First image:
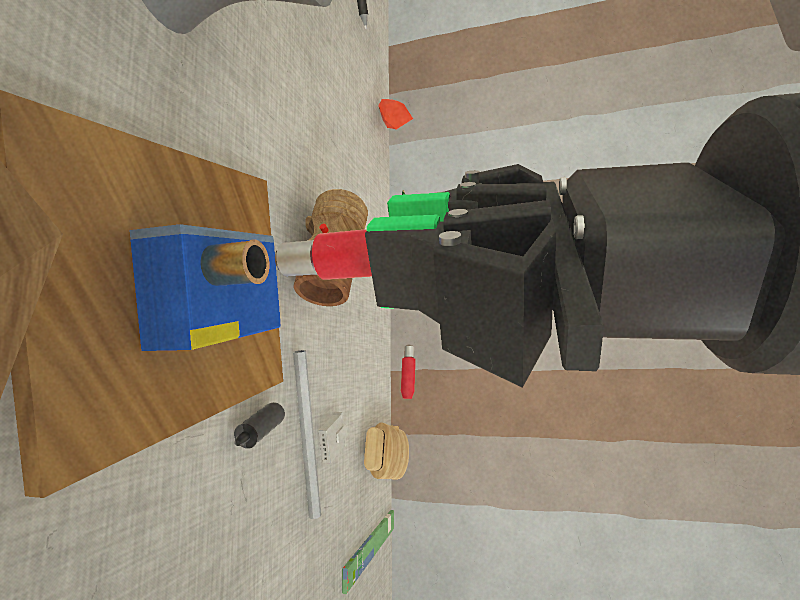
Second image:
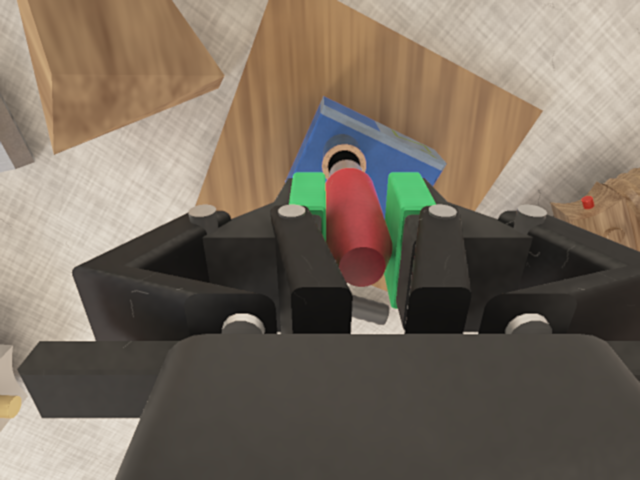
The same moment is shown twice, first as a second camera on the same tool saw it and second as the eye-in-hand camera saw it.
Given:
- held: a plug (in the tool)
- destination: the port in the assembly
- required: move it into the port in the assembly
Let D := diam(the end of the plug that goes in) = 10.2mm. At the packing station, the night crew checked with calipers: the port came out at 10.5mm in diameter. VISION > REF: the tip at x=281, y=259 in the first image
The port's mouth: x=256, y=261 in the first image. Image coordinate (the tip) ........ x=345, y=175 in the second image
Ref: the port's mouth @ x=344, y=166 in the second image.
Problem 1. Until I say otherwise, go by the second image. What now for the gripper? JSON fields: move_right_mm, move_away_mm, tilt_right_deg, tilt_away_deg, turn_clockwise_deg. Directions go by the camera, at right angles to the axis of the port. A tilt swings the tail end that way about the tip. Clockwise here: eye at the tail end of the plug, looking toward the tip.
{"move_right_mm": 0.0, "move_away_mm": -0.1, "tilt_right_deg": 0, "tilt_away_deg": 0, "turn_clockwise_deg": 0}
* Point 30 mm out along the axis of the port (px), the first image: x=345, y=254
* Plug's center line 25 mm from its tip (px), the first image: x=357, y=253
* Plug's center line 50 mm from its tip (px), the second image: x=360, y=258
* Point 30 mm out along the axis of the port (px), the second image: x=350, y=201
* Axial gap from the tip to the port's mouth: 8.7 mm
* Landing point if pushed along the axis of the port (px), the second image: x=344, y=166
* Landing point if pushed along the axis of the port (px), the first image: x=256, y=262
